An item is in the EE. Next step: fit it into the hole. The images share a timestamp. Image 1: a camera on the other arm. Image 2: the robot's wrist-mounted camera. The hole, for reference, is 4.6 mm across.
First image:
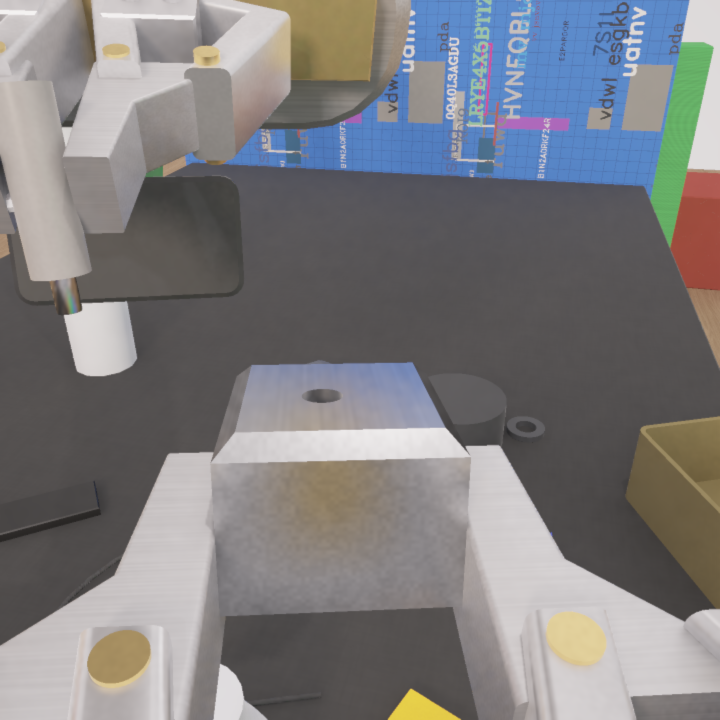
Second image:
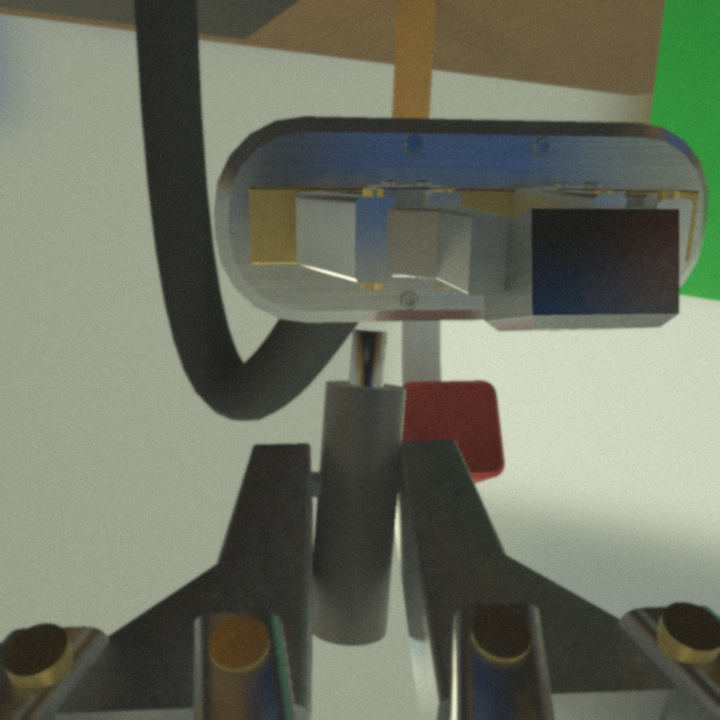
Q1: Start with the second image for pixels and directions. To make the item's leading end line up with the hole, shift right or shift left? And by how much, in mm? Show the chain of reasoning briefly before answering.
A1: Tip at (369, 330), hole at (562, 330)
Gap along the axis ≈ 0.3 mm
Pushed straight in, it lands at (369, 327)
Its miss has a component of 182.6 px left
Scale that way ≈ 6.95 px/mm
Offset = 182.6 / 6.95 = 26.3 mm
Final answer: right, 26.3 mm

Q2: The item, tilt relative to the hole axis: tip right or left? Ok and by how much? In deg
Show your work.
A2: Tip at (369, 330)
30 mm back along its center line: (350, 588)
If it were straight, that would be at (374, 591)
The difference has a component of 24.3 px left
At about 8.53 px/mm, that's 24.3 / 8.53 = 2.8 mm
Its rear end leans asin(2.8 / 30) = 5° that way, so its tip points right
Final answer: right, 5°

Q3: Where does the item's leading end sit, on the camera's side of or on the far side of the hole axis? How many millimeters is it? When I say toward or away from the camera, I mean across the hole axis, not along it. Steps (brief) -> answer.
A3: The second image: tip at (369, 330), hole at (562, 330)
The first image: tip at (70, 312), hole at (322, 395)
Let g be the gap along the axis, d the offset away from the second image's camera, and s the offset to the right in the second image
s ≈ -26.3 mm
In the second image it looks -0.4 mm out along the axis: 1.0 g + 0.01 d = -0.4
In the first image it looks 14.1 mm out along the axis: 0.94 g - 0.32 d + 0.11 s = 14.1
Solving: g = 0.1 mm, d = -52.7 mm
Final answer: camera's side, 52.7 mm

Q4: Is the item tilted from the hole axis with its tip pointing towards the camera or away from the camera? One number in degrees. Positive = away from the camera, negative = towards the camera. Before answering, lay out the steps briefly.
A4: Tip at (369, 330)
30 mm back along its center line: (350, 588)
If it were straight, that would be at (374, 591)
The difference has a component of 1.1 px away from the camera
At about 3.44 px/mm, that's 1.1 / 3.44 = 0.3 mm
Its rear end leans asin(0.3 / 30) = 1° that way, so its tip points towards the camera
Final answer: -1
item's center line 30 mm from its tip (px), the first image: (25, 117)
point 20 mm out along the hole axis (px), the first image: (320, 209)
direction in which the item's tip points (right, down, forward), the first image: [0.08, 0.94, 0.34]
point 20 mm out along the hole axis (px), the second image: (563, 440)
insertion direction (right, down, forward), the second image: [-0.02, -1.00, -0.03]
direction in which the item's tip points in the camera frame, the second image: [0.07, -1.00, -0.06]
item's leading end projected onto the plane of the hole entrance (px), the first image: (70, 314)

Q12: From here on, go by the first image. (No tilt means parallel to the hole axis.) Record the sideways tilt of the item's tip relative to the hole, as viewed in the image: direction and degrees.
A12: Right, 5°

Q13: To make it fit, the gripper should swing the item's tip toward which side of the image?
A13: Left
